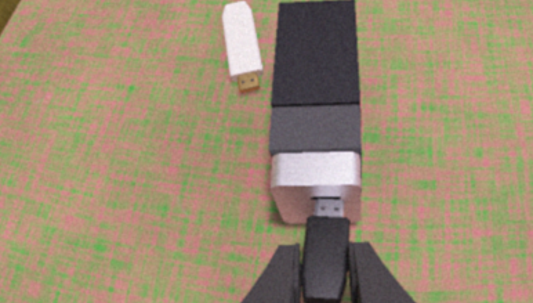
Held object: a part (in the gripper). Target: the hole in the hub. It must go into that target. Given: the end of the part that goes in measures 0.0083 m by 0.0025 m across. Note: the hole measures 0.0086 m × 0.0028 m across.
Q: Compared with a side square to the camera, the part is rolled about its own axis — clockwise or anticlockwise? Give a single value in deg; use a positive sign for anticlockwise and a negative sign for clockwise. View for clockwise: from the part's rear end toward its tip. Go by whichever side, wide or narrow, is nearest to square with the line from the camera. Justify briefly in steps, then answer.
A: Across its tip, its midline runs from [315, 200] to [345, 201]
Square to the camera, that would run from [315, 199] to [345, 201]
So it's rolled about 2° anticlockwise
Answer: 2
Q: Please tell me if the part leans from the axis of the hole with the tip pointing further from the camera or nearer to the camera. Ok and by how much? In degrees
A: further, 11 degrees
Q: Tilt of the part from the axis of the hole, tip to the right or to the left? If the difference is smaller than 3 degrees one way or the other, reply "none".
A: right
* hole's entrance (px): [325, 198]
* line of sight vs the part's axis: 59 degrees
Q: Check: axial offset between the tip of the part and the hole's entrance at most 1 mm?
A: yes
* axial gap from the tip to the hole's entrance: 0.5 mm
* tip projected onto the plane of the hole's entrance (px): [330, 199]
